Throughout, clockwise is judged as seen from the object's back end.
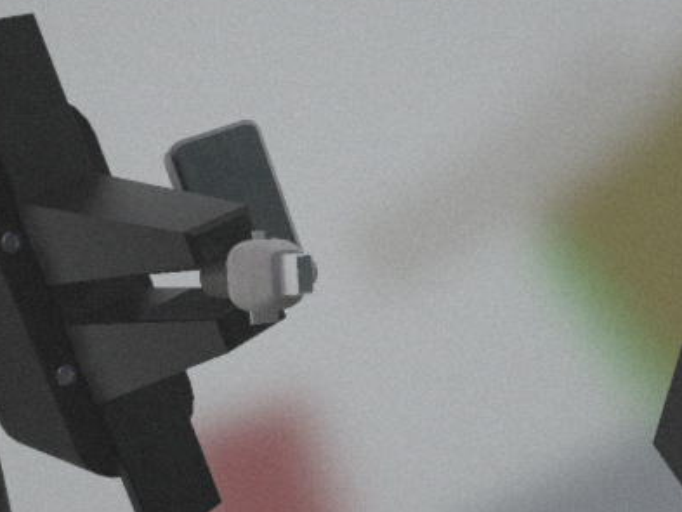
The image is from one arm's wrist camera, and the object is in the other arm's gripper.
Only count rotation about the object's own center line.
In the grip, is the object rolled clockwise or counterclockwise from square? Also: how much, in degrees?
counterclockwise, 19 deg
